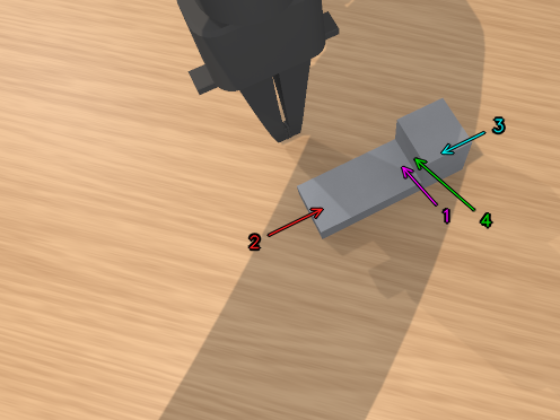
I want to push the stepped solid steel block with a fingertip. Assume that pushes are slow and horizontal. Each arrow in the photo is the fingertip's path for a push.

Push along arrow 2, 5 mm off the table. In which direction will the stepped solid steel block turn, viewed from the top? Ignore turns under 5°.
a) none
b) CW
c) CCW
a

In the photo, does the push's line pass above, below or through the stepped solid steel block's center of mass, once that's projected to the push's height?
Through it

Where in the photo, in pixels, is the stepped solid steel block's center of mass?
(399, 164)

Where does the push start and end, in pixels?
From (269, 235) to (321, 209)
